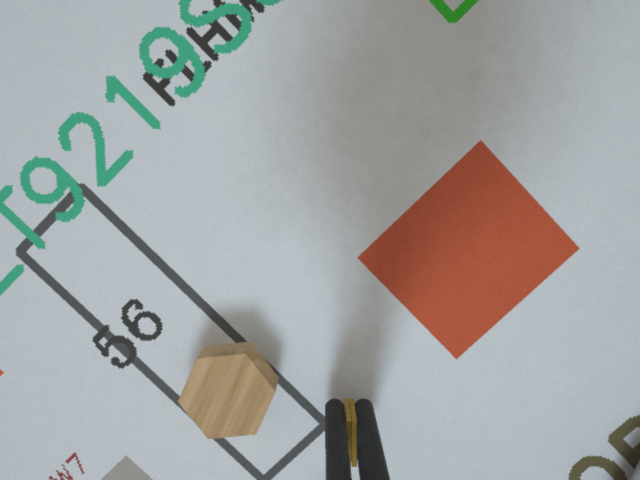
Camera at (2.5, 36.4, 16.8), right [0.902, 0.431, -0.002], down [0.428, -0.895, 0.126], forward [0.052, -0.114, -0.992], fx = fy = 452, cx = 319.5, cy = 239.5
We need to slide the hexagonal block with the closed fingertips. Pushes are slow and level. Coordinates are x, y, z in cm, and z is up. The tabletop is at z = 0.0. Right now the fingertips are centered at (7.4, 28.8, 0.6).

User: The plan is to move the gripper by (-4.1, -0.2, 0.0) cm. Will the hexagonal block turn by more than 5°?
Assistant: Yes
